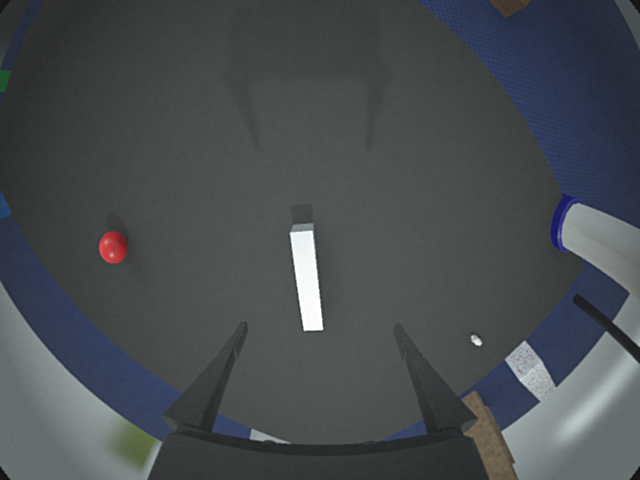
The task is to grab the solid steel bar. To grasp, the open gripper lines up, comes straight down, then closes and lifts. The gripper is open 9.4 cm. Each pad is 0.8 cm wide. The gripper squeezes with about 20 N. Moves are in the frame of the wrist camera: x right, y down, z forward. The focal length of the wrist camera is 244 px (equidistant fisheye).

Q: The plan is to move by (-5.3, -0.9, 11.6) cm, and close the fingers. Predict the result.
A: A finger hits the solid steel bar on the way in.

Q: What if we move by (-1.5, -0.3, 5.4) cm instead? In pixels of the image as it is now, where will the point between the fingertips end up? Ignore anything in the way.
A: (302, 303)

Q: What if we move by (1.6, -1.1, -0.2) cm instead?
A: (346, 313)
